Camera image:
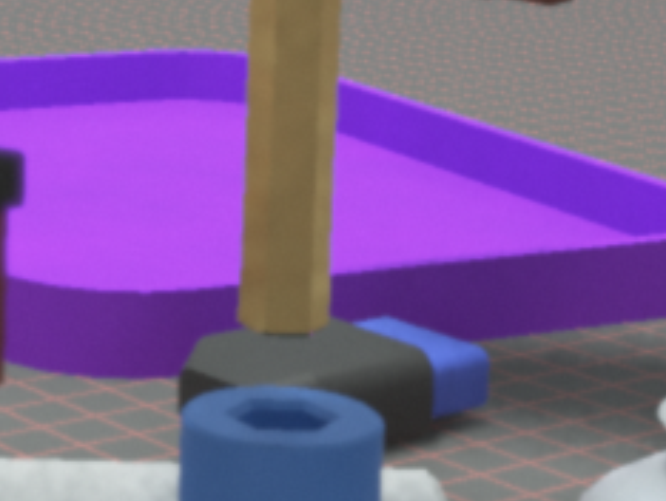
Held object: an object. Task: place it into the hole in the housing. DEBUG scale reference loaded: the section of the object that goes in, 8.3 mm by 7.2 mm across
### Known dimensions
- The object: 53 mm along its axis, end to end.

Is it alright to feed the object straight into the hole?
Yes. It's lined up and straight, so slide it straight in.
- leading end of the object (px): (283,327)
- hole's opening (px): (282,414)
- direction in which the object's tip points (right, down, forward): [-0.04, 1.00, 0.04]
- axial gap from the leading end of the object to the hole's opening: 8.0 mm
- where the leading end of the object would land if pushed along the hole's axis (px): (279,413)
